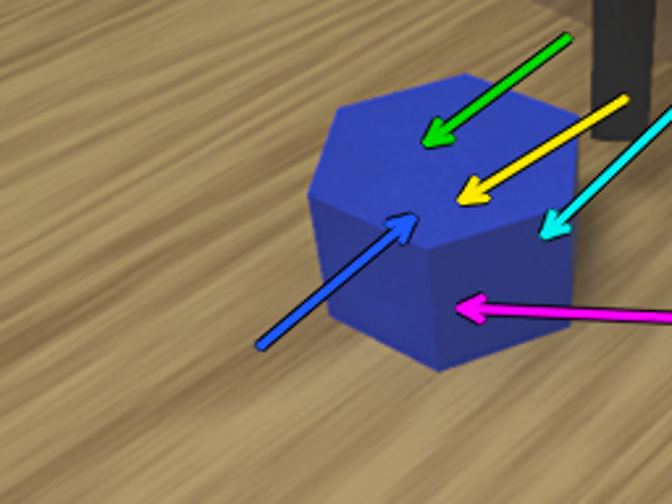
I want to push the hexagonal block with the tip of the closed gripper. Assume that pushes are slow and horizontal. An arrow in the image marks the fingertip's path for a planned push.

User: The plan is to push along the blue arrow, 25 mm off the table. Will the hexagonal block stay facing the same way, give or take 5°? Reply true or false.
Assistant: true
